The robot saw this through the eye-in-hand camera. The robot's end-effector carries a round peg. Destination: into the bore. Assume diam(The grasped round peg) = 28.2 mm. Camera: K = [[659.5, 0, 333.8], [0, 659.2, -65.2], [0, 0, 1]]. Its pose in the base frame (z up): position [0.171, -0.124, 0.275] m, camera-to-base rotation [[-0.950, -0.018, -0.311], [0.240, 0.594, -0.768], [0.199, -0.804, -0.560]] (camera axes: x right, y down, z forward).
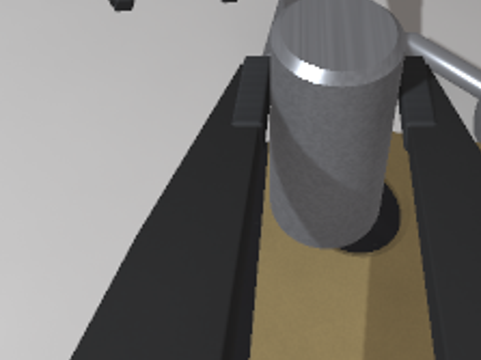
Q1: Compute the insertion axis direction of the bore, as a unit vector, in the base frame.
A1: [0.00, 0.00, -1.00]
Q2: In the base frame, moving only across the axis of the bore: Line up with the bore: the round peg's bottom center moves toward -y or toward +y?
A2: -y
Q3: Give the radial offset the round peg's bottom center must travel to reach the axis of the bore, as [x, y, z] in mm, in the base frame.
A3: [-13.2, -6.9, 0.0]
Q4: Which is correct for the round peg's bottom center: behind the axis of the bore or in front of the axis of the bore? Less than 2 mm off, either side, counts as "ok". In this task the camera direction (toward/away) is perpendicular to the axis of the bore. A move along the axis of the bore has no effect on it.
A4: In front
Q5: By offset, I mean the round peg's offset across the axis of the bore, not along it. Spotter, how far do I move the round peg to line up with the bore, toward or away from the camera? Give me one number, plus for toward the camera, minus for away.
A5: -13 mm
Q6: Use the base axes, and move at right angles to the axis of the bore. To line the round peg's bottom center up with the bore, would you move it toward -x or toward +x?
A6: -x
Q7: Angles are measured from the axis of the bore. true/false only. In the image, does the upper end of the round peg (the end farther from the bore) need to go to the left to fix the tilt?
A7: false
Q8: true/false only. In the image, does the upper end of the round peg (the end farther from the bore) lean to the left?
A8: true
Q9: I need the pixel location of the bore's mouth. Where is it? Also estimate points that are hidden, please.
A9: (354,201)
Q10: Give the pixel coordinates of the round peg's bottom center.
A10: (324,200)
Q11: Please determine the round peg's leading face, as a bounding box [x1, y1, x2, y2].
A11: [278, 161, 371, 245]
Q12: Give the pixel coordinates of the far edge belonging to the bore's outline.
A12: (367,162)
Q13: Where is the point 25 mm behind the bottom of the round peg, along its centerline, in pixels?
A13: (330,137)
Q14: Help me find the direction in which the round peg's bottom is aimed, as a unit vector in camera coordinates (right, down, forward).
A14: [-0.06, 0.82, 0.56]
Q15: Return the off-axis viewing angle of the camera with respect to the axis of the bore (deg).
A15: 35
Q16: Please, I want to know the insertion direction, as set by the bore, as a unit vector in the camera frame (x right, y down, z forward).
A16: [-0.20, 0.80, 0.56]
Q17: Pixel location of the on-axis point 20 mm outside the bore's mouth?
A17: (371,157)
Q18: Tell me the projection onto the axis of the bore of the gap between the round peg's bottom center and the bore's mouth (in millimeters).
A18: 13
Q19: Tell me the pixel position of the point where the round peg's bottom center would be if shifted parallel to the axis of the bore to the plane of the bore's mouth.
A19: (315,229)
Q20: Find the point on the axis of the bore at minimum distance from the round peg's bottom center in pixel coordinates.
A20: (365,172)
